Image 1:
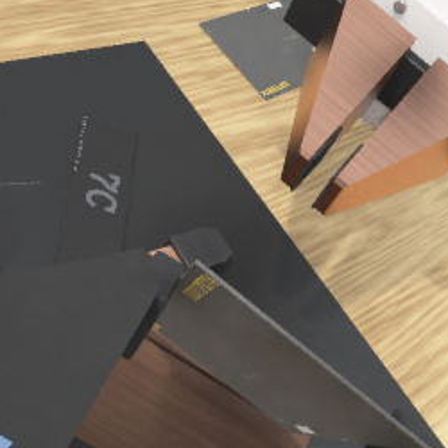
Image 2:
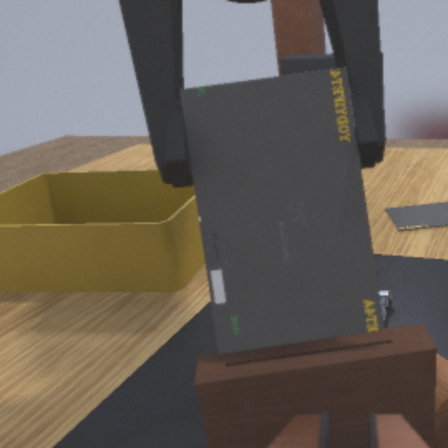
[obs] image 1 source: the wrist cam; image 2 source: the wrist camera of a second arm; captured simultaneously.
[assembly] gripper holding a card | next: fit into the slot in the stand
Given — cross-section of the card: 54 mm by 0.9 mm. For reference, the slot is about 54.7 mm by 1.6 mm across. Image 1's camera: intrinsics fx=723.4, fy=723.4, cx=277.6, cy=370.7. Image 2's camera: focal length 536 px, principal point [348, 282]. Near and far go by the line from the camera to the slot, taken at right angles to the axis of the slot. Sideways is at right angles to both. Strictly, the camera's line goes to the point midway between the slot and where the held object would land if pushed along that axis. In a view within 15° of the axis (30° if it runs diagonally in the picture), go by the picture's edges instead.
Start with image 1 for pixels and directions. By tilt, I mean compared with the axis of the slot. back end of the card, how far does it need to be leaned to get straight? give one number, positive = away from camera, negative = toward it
+26°

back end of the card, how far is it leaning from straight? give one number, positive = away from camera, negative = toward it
-26°

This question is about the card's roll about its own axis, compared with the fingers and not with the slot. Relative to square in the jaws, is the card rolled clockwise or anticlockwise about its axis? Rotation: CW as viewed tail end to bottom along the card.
clockwise

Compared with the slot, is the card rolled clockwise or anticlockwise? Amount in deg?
clockwise, 5°

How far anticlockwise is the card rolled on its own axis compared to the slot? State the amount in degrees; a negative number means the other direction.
-5

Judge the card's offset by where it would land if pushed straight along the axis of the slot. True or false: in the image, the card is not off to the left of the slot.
True

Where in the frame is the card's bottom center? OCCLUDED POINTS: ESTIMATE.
[218, 375]

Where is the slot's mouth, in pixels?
[207, 375]

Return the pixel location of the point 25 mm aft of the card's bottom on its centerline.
[238, 372]

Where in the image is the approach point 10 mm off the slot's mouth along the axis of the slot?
[221, 359]

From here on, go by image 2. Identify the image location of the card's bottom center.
[302, 342]

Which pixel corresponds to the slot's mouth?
[310, 352]

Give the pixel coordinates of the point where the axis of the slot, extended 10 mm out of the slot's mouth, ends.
[308, 326]

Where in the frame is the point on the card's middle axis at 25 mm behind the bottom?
[291, 265]

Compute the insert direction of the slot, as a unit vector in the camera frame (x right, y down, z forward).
[0.06, 0.89, 0.46]

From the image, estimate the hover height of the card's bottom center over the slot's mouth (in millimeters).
3.9 mm

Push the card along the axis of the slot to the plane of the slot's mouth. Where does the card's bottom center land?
[303, 352]

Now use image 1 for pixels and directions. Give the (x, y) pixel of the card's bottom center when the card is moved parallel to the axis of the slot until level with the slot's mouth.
[212, 381]

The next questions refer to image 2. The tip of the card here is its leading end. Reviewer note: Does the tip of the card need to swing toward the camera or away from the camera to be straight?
The tip needs to swing 27° away from the camera.
